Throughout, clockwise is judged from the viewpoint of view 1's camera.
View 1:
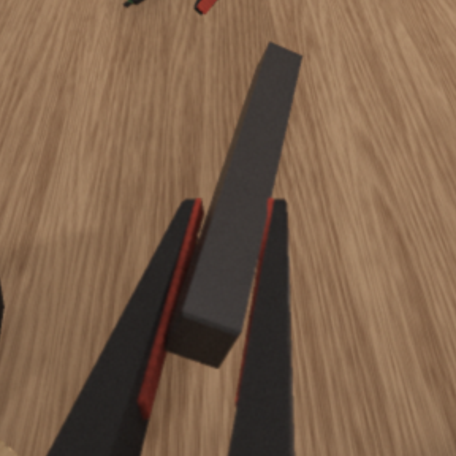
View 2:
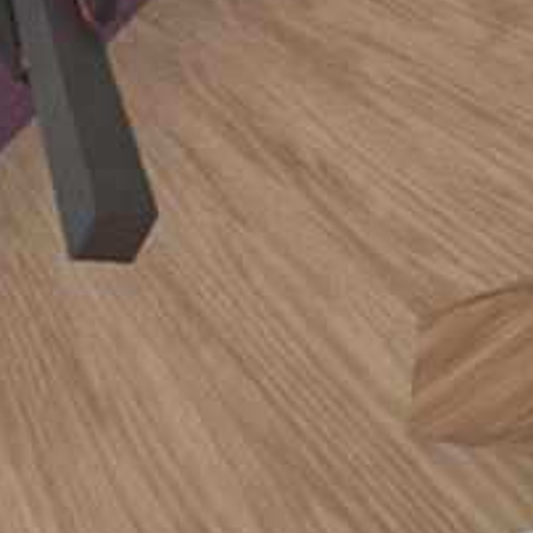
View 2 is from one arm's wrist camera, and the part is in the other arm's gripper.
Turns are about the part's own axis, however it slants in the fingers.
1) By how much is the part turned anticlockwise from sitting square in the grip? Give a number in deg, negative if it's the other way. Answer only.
-26

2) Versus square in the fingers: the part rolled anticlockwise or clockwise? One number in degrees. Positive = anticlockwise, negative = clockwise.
-26

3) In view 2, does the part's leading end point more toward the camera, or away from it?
toward
